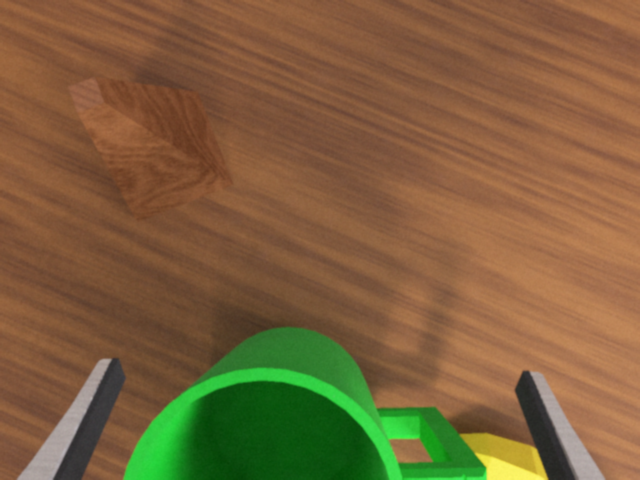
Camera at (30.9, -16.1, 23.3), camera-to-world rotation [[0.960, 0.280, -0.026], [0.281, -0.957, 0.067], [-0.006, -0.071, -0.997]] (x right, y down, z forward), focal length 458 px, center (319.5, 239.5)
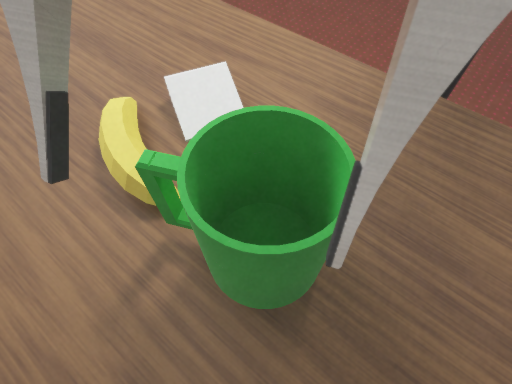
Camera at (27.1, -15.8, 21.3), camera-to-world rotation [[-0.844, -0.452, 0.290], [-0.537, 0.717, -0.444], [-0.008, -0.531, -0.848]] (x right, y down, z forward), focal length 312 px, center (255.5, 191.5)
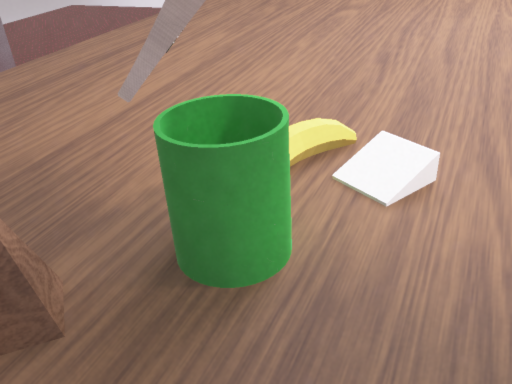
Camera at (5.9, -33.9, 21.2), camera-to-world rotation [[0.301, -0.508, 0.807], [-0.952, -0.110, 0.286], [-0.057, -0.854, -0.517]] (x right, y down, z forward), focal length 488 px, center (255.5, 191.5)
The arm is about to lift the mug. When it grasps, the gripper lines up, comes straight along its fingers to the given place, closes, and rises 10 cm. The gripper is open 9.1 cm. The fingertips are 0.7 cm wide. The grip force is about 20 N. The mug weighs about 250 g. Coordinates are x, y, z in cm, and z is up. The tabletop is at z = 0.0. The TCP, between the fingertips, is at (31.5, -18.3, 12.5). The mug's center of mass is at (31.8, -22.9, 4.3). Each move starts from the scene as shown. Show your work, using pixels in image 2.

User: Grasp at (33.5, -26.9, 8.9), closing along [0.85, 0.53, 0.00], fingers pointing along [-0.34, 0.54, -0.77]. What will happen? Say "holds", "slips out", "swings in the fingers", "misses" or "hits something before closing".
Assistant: Open fingertips: (186, 113) and (349, 113)
Their height above the table: 8.9 cm
Way in: clear.
Between the pads: nothing. They close 0.3 cm short of it.
Answer: misses

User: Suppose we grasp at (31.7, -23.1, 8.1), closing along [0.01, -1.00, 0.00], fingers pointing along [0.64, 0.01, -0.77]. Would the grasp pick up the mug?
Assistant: Open fingertips: (205, 258) and (300, 128)
Their height above the table: 8.1 cm
Way in: clear.
The fingers overlap it by 2.6 cm from their tips.
Width at the pads: 8.0 cm
Once gripped, the pads press on it head-on.
Weight: about 250 g
Center of mass: (255, 221)
The pads can hold that.
Answer: Yes

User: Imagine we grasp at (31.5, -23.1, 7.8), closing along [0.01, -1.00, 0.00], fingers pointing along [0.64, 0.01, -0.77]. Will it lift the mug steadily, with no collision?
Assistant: Open fingertips: (208, 263) and (302, 133)
Their height above the table: 7.8 cm
Way in: clear.
The fingers overlap it by 3.0 cm from their tips.
Width at the pads: 8.0 cm
Once gripped, the pads press on it head-on.
Weight: about 250 g
Center of mass: (255, 221)
The pads can hold that.
Answer: Yes.
